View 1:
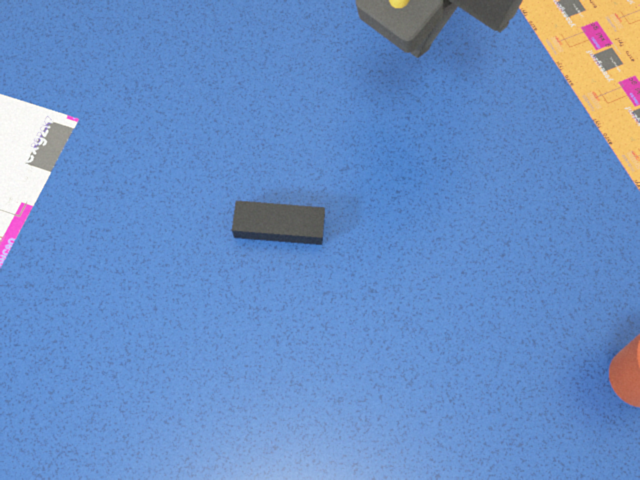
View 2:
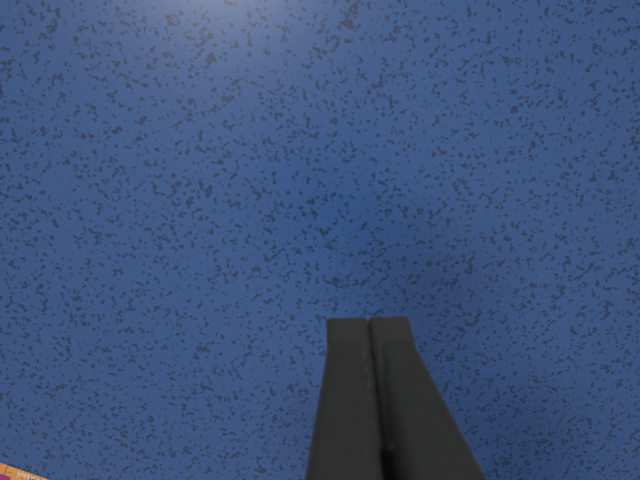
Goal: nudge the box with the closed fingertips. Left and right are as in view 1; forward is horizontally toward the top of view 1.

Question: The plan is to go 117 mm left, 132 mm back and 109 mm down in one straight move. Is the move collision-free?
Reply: No.
